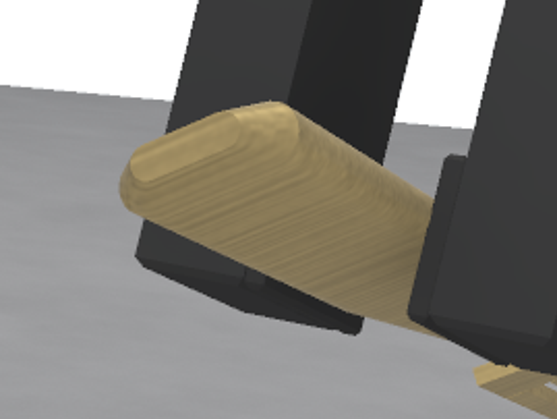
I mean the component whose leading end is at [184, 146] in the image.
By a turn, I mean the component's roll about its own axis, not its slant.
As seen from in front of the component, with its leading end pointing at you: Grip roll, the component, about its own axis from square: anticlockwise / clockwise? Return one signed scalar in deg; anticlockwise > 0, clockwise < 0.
31.3
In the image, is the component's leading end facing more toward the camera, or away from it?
toward
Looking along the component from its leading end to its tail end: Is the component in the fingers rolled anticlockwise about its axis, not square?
yes
